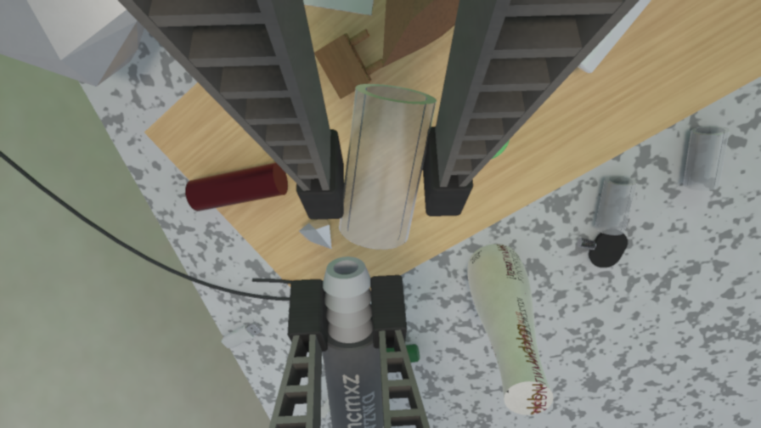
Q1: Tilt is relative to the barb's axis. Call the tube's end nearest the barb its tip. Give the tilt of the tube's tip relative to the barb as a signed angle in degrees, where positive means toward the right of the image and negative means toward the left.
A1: -10°

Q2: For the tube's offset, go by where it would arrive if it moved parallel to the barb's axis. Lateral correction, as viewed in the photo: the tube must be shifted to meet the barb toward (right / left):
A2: Left

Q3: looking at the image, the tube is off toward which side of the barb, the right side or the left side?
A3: the right side
